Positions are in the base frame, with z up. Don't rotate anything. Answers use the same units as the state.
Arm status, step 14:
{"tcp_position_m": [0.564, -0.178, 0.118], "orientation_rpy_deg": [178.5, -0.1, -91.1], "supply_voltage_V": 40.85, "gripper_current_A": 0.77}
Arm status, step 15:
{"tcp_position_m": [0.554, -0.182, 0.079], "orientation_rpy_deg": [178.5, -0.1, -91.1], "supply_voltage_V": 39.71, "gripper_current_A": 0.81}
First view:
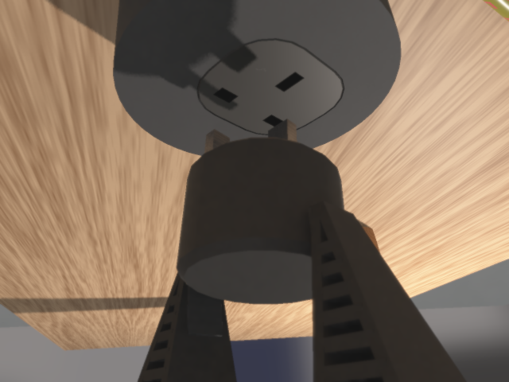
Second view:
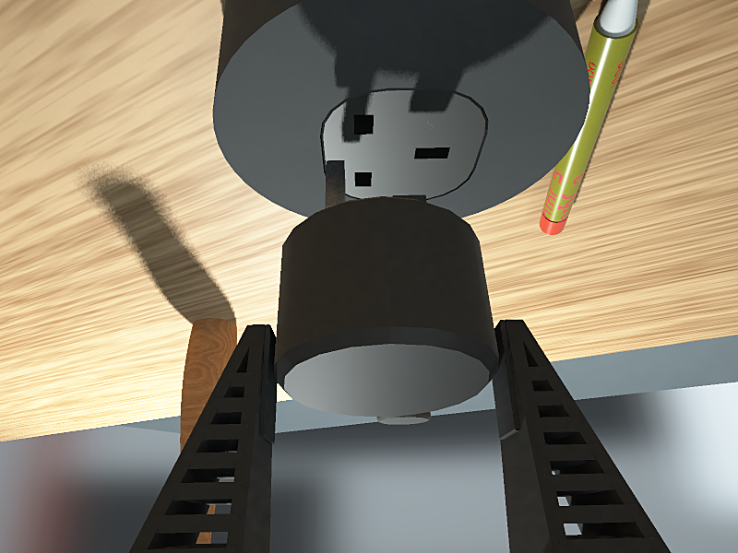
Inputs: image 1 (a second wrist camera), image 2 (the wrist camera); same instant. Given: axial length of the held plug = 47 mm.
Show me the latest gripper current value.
0.81 A

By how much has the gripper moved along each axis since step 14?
[-0.010, -0.004, -0.039]

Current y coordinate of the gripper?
-0.182 m
